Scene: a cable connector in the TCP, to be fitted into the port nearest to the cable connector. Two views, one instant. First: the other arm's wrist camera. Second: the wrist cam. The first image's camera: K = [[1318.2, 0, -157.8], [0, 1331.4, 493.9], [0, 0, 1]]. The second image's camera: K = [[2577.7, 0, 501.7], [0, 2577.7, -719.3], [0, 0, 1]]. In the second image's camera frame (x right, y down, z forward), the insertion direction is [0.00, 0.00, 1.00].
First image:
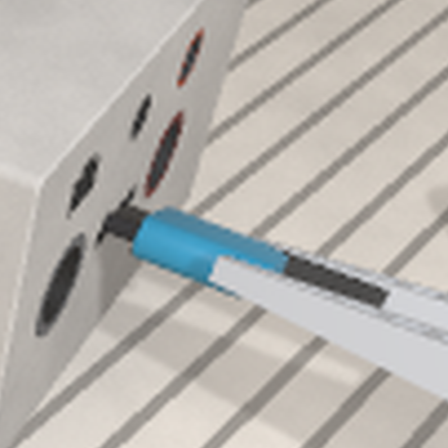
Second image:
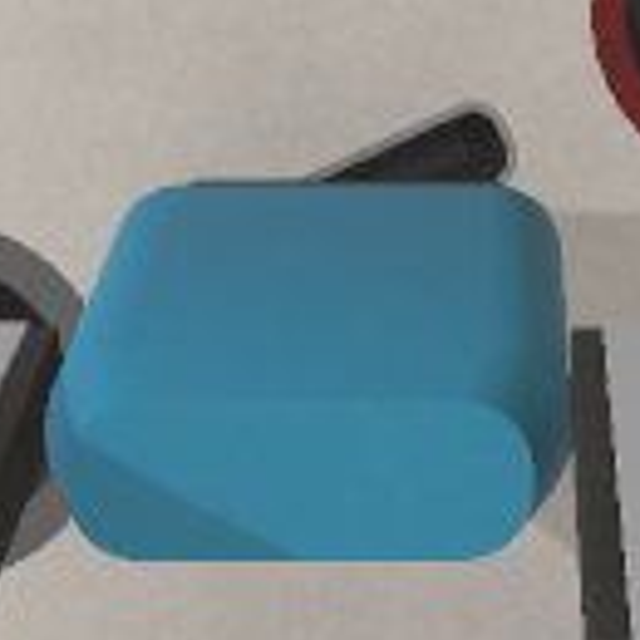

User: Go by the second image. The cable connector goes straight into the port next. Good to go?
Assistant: Not yet. Roll the cable connector 25 degrees counterclockwise, as seen from its rear end. Then slide it straight in.
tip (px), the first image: (116, 217)
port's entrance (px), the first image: (115, 216)
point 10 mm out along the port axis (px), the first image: (154, 231)
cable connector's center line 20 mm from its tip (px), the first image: (194, 247)
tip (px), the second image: (345, 210)
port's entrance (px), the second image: (345, 208)
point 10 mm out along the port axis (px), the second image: (336, 264)
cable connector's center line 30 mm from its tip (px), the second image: (313, 401)
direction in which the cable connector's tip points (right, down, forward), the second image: [0.00, 0.00, 1.00]
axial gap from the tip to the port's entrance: 0.1 mm
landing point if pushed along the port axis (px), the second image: (346, 209)
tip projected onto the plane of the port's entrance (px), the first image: (115, 216)
